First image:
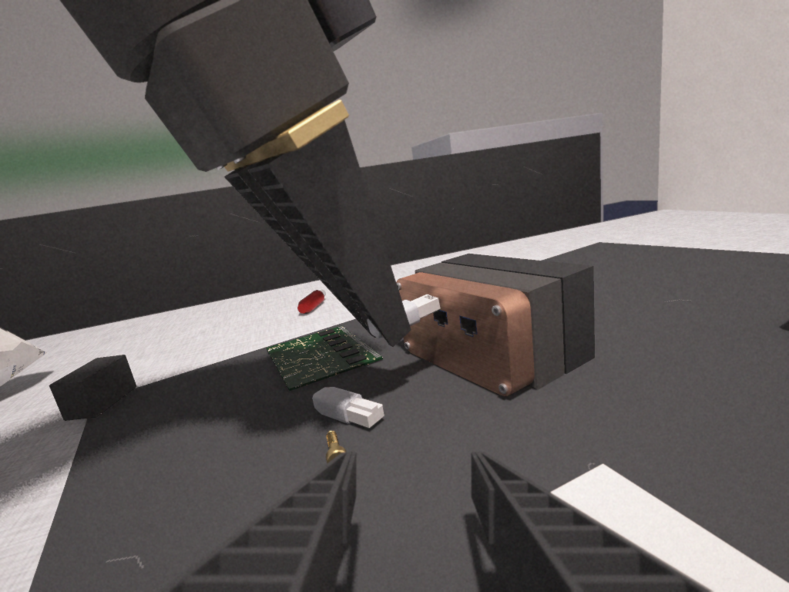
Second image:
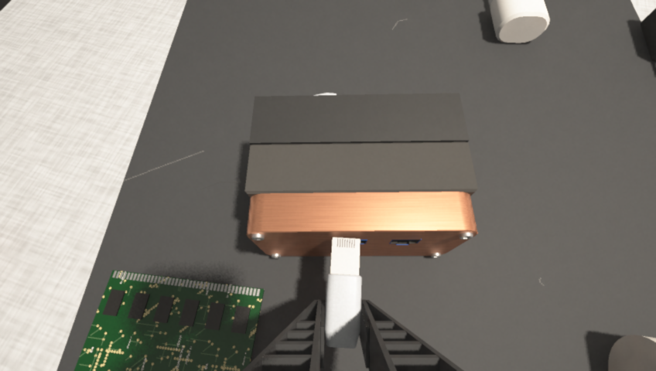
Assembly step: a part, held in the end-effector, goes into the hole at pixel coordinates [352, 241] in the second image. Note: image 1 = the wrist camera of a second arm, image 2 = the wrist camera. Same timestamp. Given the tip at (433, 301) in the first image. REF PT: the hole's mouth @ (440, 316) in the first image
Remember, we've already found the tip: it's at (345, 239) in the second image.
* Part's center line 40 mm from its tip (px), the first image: (375, 327)
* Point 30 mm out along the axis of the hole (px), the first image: (398, 332)
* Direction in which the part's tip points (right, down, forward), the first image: [0.84, -0.36, 0.40]
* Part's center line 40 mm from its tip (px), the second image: (341, 340)
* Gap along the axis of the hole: 0.8 mm
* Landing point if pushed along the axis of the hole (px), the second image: (345, 237)
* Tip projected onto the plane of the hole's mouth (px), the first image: (435, 300)

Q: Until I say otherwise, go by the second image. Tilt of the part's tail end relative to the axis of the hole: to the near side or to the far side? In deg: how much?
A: Far side, 6 degrees

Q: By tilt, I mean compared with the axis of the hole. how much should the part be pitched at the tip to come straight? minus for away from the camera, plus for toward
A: -6°

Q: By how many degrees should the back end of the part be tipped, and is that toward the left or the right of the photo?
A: 4°, toward the right.

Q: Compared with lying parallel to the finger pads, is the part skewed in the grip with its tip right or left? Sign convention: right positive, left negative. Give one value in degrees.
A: +4

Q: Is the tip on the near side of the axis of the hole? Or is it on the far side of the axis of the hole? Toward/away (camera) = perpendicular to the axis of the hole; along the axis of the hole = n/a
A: Near side

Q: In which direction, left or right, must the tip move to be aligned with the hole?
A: Right

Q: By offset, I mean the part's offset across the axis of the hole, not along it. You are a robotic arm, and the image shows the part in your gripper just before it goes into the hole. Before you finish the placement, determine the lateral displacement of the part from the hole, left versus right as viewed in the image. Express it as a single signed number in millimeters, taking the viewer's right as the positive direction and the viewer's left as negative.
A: -2.9 mm
